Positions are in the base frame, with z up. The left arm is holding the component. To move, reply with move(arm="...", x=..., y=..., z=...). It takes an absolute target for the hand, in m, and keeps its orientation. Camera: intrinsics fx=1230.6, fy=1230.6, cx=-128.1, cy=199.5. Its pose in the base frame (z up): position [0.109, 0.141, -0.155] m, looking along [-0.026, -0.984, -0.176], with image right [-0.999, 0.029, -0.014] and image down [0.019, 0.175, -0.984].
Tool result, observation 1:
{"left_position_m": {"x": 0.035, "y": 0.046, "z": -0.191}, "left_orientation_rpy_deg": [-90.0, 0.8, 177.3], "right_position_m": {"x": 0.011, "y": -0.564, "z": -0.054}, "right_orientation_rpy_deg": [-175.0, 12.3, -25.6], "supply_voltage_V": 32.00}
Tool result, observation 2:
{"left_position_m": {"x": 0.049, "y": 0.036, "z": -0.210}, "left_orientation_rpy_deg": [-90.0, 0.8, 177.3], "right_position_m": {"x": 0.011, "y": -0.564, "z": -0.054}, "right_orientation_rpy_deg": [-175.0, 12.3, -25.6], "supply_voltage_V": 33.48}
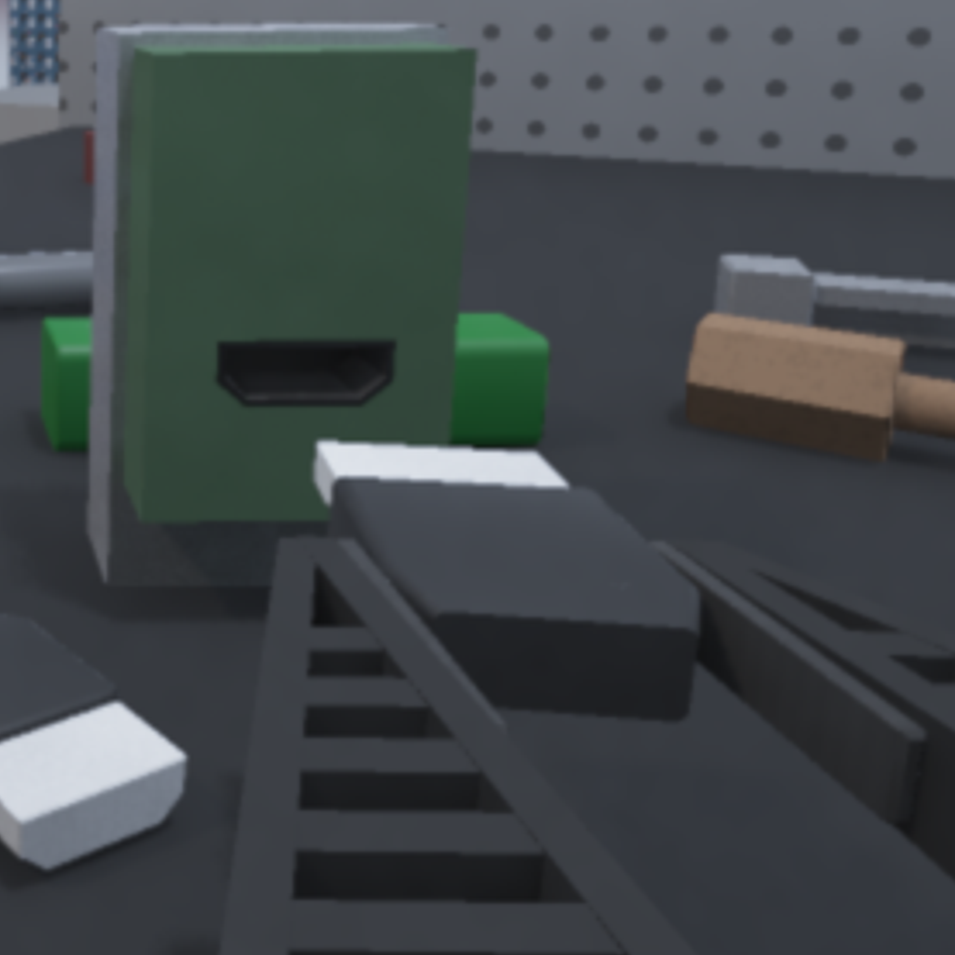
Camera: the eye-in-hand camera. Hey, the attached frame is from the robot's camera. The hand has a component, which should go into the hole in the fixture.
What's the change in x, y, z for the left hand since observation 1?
{"x": 0.014, "y": -0.010, "z": -0.019}

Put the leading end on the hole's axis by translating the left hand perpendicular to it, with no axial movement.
move(arm="left", x=0.048, y=0.036, z=-0.211)
